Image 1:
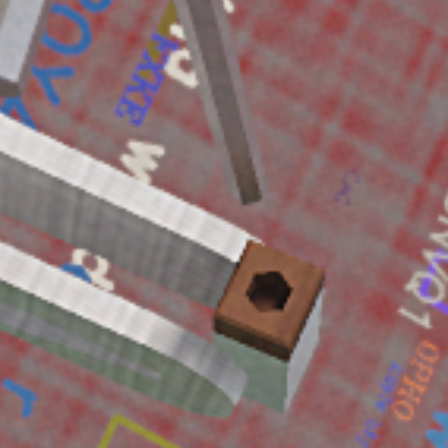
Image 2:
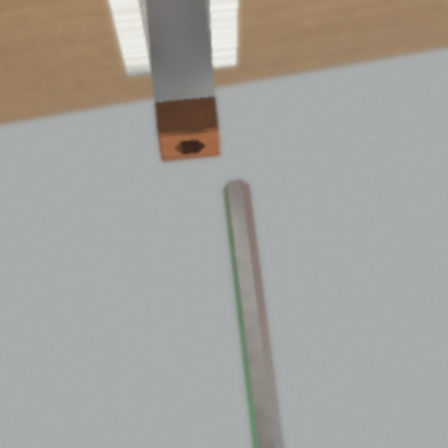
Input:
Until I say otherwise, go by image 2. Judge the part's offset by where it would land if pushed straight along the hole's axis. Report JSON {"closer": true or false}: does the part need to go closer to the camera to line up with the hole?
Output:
{"closer": false}
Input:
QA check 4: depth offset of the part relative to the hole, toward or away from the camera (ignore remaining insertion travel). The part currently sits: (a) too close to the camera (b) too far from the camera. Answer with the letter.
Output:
a
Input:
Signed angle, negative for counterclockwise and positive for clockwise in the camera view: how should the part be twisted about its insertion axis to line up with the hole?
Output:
9°
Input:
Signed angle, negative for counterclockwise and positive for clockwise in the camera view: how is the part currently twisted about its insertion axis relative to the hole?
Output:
-9°
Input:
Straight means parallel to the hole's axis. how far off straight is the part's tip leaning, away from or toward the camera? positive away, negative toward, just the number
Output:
+7°
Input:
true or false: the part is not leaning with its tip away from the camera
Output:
false
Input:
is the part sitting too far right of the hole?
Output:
yes
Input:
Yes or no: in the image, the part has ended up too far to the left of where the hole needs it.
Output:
No
